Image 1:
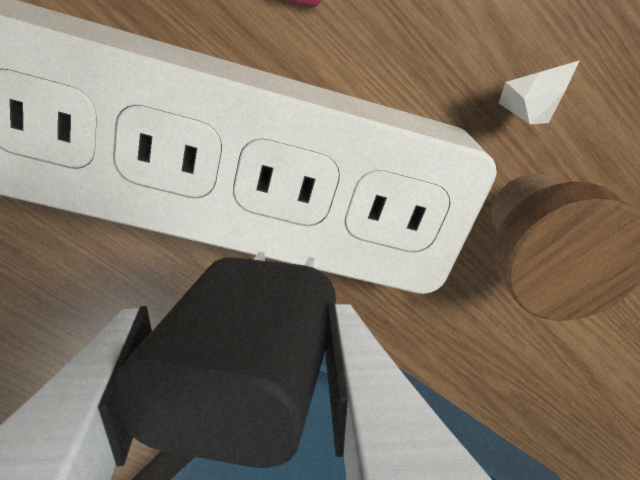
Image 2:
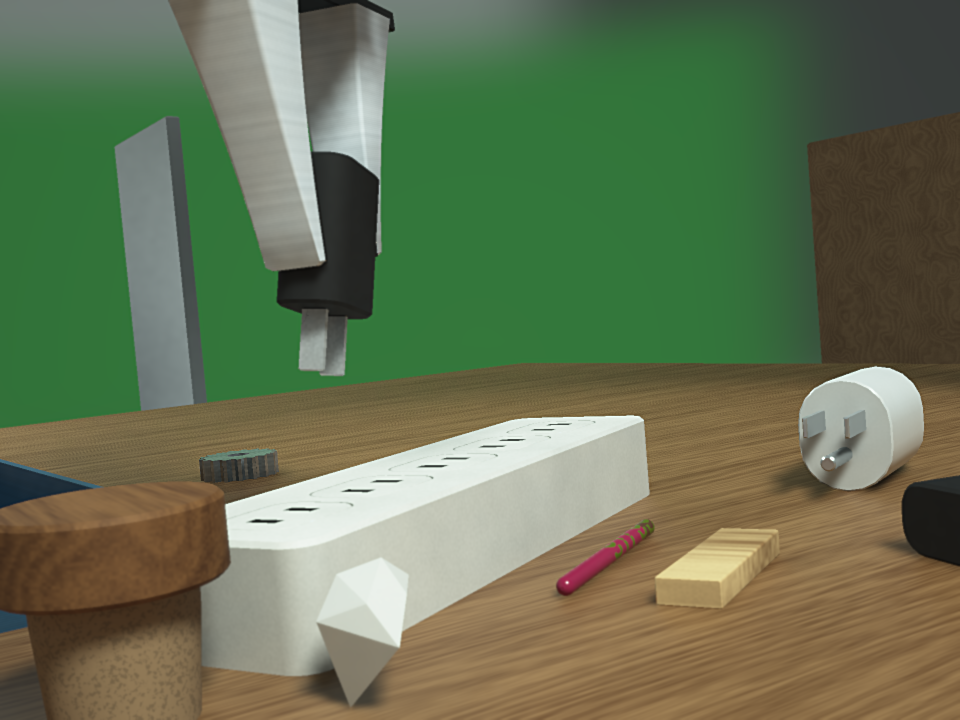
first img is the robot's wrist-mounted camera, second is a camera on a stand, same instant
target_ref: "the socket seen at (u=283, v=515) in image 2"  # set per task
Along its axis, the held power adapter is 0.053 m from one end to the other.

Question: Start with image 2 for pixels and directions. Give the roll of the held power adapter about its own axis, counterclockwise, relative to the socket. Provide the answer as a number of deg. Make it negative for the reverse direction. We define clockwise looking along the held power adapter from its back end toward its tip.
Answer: +14
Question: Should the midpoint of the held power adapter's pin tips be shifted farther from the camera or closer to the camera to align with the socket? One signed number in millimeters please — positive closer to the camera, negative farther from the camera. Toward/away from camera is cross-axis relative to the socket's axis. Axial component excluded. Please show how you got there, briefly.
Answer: Image 2: tip at (321, 373), socket at (283, 515)
Image 1: tip at (286, 265), socket at (396, 213)
Let g be the gap along the axis, d the offset away from image 2's camera, and s the offset to the right in image 2
s ≈ 12.0 mm
In image 2 it looks 33.9 mm out along the axis: 0.98 g + 0.17 d = 33.9
In image 1 it looks -30.0 mm across the axis (right is positive): -1.0 d - 0.04 s = -30.0
Solving: g = 29.5 mm, d = 29.5 mm
=> +29.5
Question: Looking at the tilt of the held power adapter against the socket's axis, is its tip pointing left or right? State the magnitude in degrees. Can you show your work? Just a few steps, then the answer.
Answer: Tip at (321, 373)
50 mm back along its center line: (333, 177)
If it were straight, that would be at (303, 172)
The difference has a component of 29.9 px right
At about 4.02 px/mm, that's 29.9 / 4.02 = 7.4 mm
Its back end leans asin(7.4 / 50) = 9° that way, so its tip points left
=> Left, 9 degrees
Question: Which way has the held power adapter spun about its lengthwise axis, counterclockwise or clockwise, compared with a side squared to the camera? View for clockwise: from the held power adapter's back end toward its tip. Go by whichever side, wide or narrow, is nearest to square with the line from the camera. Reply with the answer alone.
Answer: Clockwise
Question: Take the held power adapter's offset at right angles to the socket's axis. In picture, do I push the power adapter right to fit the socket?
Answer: No
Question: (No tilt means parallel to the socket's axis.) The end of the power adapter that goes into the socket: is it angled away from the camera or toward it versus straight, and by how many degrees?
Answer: Toward the camera, 8°
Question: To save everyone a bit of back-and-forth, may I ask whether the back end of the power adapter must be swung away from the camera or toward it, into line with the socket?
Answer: Toward
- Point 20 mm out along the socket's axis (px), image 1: (407, 245)
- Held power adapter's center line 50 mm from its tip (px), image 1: (209, 407)
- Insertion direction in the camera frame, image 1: [0.00, -0.48, 0.88]
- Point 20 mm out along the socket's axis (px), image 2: (275, 426)
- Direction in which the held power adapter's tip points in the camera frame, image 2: [-0.04, 0.99, -0.10]
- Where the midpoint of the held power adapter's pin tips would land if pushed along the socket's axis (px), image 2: (332, 488)
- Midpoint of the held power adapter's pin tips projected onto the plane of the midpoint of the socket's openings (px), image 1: (292, 214)
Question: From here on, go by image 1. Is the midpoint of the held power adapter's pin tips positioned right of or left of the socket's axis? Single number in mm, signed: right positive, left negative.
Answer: -31.7
